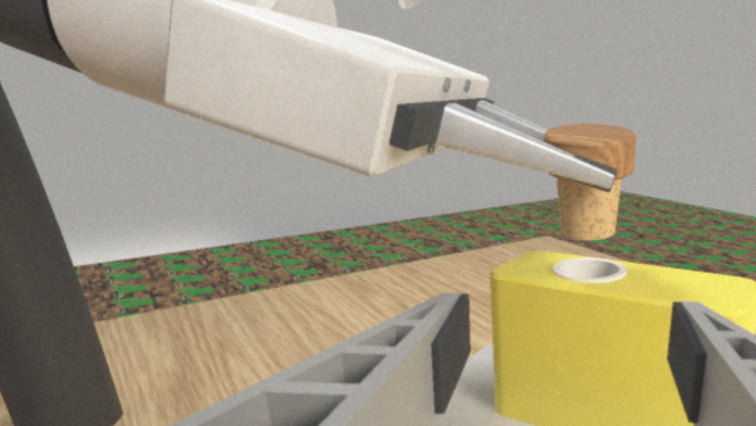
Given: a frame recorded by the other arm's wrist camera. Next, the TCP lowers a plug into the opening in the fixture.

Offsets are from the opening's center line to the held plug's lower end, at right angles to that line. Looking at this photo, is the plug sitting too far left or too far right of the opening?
It's sitting too far left.

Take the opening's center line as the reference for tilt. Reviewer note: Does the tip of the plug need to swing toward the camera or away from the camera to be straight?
The tip needs to swing 7.7° toward the camera.
